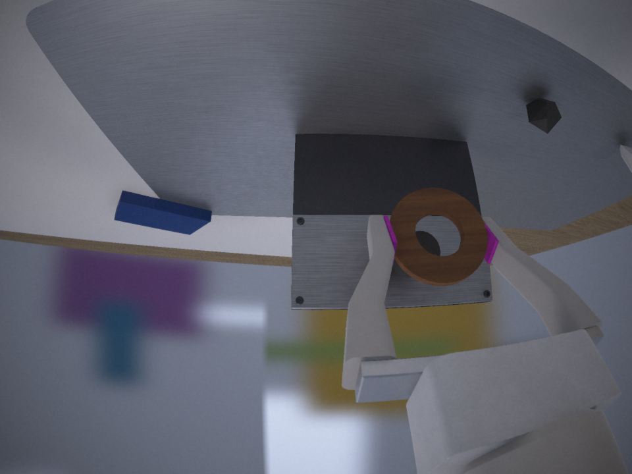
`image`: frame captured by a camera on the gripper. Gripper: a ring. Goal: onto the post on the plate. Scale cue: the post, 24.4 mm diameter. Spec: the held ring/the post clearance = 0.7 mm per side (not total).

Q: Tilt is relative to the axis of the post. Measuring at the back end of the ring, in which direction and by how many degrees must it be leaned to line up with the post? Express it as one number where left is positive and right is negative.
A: -7°
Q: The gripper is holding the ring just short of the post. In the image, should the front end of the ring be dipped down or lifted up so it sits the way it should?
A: up
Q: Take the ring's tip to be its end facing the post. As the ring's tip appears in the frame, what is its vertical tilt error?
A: Tip tilted down
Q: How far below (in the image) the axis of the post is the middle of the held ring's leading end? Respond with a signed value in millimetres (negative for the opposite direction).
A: -1.5
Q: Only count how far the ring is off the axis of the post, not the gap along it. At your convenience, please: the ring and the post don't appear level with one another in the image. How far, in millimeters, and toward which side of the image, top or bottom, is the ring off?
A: Toward the top, 1.5 mm
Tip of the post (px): (421, 250)
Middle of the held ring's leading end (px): (437, 236)
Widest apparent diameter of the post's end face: 40 px
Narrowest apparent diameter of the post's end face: 37 px
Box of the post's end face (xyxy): [402, 230, 440, 270]
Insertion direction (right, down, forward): [0.00, 0.26, 0.96]
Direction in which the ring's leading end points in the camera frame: [0.11, 0.41, 0.91]
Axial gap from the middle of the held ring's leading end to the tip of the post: 25.9 mm
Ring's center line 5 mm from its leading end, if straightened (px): (440, 234)
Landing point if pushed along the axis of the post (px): (421, 248)
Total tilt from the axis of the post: 11°
